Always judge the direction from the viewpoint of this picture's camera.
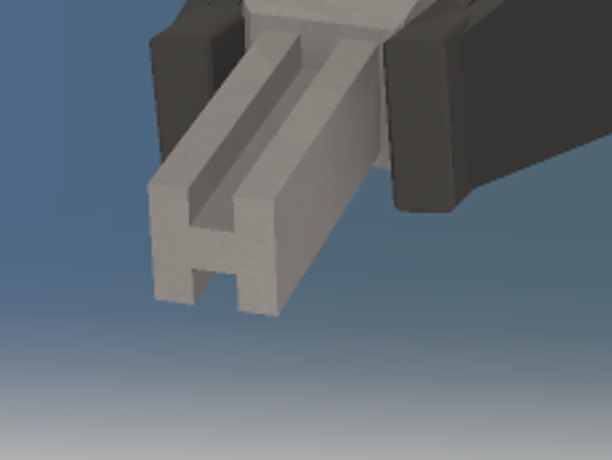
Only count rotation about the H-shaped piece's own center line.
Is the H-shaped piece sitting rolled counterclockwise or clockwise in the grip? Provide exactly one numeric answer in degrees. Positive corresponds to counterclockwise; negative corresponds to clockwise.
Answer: -6.4
